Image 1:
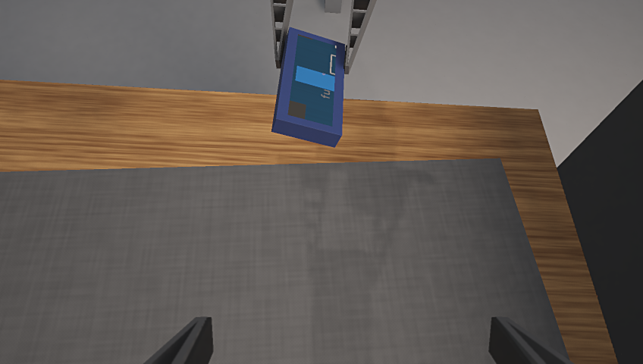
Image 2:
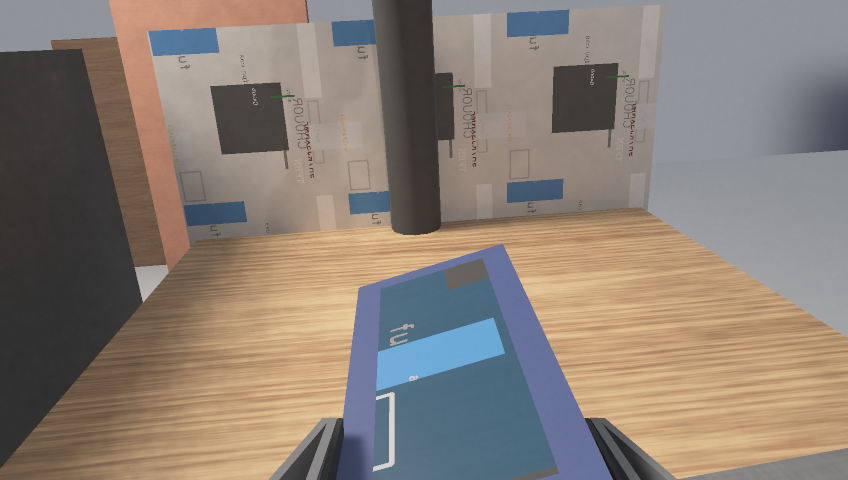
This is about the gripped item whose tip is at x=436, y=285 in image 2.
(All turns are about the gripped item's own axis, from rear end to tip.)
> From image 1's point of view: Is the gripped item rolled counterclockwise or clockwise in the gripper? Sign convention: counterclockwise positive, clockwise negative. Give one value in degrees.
-17
